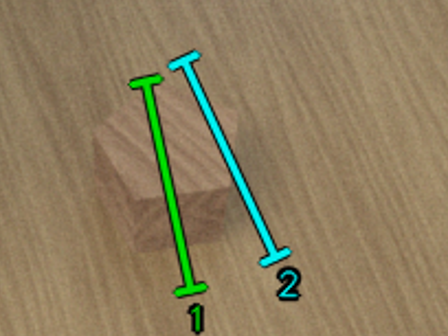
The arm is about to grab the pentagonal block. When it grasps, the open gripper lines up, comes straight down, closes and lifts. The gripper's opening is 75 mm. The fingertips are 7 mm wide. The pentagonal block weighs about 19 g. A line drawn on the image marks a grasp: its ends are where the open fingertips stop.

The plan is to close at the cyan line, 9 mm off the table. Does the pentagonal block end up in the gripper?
No.
